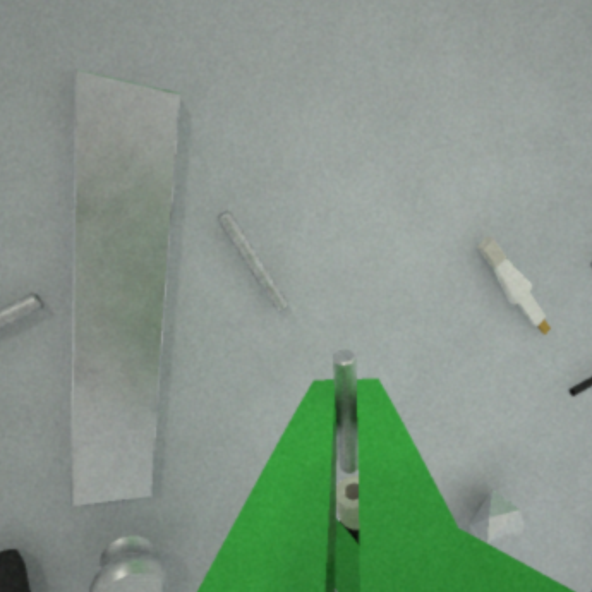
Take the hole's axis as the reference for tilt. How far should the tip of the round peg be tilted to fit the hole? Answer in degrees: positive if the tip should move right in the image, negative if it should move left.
+4°

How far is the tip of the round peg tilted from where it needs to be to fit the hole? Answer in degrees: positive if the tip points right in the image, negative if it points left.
-4°
